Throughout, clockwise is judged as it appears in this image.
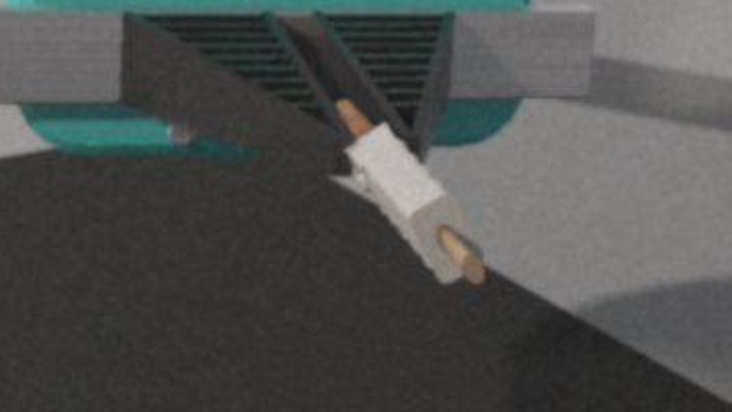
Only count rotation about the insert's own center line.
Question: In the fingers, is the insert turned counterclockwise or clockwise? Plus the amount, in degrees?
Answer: counterclockwise, 29.8°
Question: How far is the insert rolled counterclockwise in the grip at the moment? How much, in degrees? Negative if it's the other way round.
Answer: 29.8
